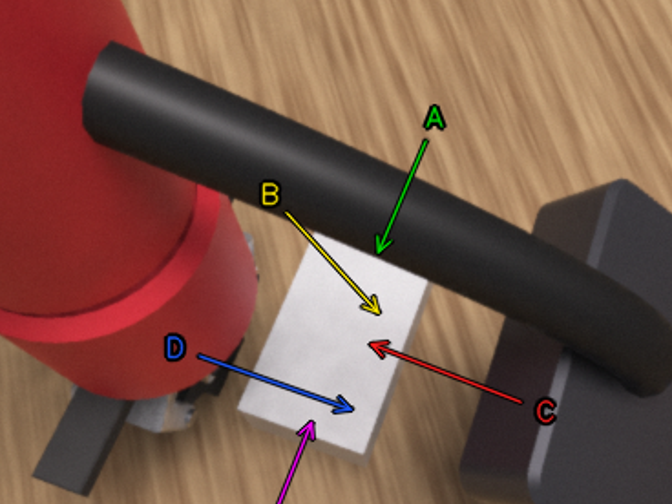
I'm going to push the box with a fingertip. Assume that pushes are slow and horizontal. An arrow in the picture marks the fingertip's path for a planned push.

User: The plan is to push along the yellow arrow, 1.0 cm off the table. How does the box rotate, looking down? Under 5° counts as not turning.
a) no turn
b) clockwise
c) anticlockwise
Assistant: b
